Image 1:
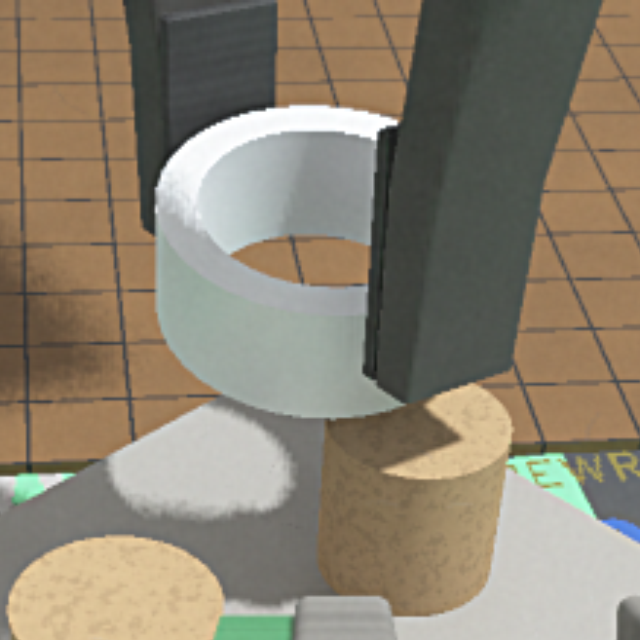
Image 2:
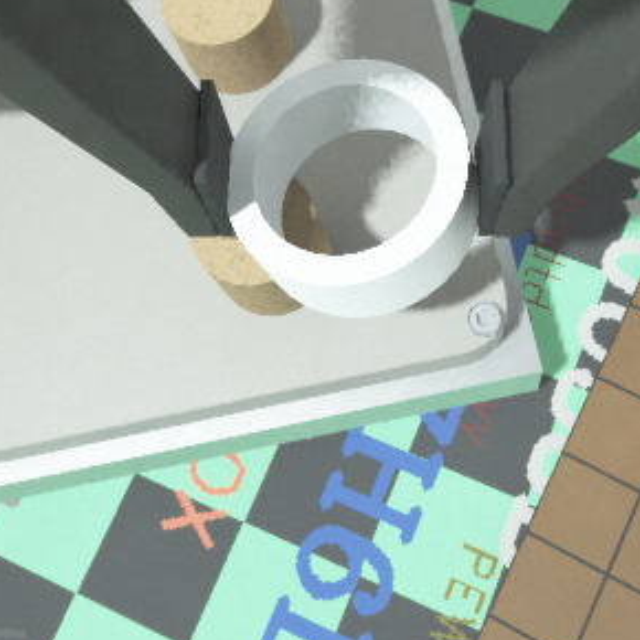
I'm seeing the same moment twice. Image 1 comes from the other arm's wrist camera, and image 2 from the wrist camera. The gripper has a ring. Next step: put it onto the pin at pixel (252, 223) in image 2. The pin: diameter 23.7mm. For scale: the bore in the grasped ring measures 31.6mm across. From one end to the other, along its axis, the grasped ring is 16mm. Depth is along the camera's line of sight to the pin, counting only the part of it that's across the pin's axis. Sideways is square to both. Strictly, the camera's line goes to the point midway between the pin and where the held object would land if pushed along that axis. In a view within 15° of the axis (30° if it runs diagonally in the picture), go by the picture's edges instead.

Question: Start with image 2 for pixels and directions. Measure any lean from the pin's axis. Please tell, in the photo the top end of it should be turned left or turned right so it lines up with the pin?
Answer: right
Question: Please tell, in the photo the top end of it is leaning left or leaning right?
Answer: left
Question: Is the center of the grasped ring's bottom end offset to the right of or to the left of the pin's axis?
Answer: Right
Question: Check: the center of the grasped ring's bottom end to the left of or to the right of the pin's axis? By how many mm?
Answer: Right, 20 mm
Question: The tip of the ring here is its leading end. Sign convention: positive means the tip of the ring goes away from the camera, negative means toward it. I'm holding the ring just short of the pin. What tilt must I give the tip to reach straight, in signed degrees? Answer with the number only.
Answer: 6
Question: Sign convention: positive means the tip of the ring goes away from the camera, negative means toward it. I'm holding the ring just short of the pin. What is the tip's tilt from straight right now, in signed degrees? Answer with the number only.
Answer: -6
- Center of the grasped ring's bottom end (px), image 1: [316, 310]
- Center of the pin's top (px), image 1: [418, 421]
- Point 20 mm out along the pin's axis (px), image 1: [434, 282]
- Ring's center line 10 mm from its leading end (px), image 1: [321, 247]
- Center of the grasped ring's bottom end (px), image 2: [365, 206]
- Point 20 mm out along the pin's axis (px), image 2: [228, 184]
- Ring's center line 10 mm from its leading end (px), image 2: [352, 183]
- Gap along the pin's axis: 5 mm
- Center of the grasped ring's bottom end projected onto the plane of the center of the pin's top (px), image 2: [368, 215]
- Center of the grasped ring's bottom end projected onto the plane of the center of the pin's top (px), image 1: [314, 342]
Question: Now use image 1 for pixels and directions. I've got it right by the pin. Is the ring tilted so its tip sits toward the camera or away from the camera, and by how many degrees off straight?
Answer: Tip away from the camera, 8°
